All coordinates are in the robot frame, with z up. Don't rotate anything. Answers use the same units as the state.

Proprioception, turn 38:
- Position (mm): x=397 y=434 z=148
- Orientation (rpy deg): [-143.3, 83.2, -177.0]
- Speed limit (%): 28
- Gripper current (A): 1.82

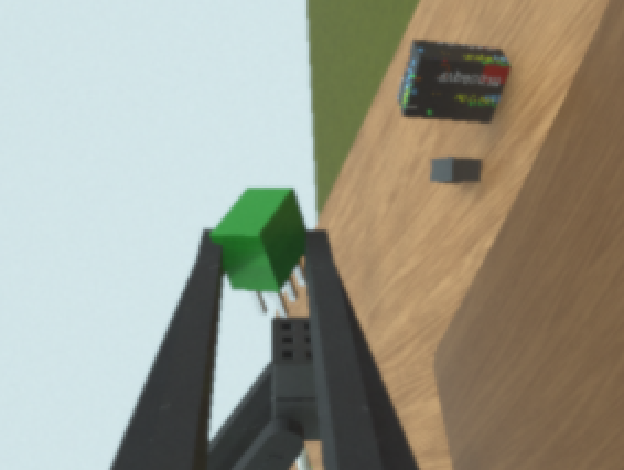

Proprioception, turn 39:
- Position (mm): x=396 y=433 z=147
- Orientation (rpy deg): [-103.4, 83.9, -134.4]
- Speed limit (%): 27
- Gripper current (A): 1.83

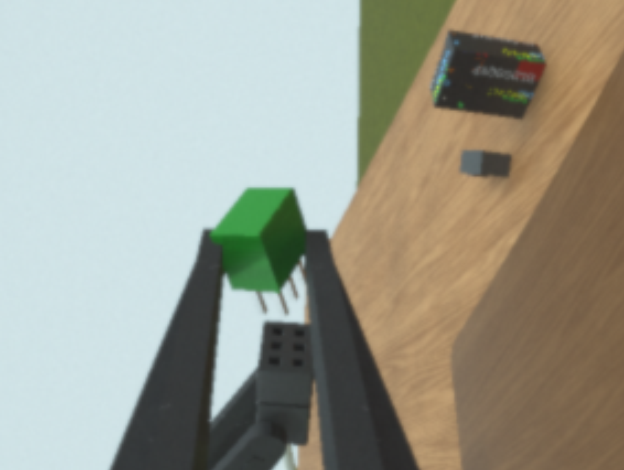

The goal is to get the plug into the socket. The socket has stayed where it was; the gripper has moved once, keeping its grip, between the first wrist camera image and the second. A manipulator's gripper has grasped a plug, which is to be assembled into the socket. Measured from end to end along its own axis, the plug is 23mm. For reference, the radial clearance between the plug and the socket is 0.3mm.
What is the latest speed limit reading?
27%

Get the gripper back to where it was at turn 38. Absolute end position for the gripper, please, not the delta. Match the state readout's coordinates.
x=397 y=434 z=148

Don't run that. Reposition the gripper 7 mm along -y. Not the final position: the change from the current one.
x=0 y=-7 z=0
